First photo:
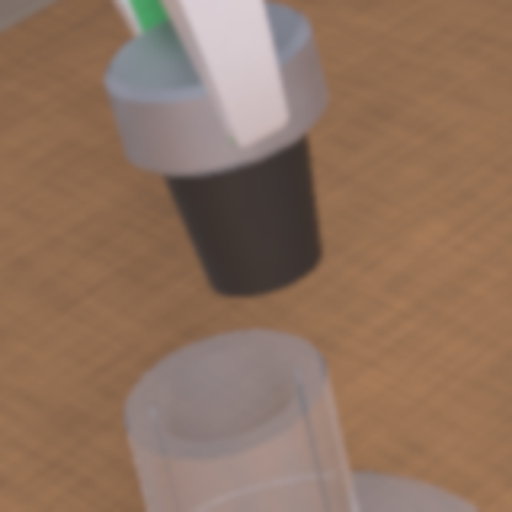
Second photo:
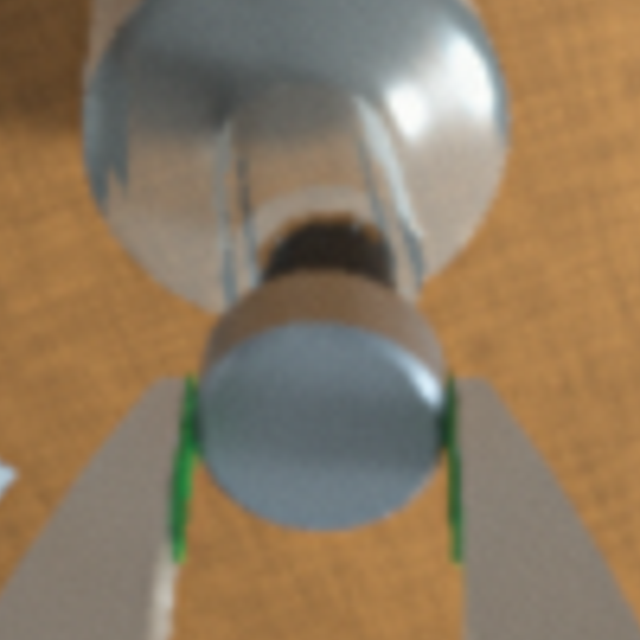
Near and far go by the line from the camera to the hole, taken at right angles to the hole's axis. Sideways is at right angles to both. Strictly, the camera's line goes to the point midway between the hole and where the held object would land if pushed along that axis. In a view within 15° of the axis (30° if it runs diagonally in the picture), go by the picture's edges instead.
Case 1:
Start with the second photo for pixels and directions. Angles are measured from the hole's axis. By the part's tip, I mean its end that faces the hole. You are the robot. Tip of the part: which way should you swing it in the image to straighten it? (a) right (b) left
b
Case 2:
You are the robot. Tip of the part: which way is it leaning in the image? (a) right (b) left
a
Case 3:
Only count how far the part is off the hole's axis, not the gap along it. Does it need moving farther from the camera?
Yes.
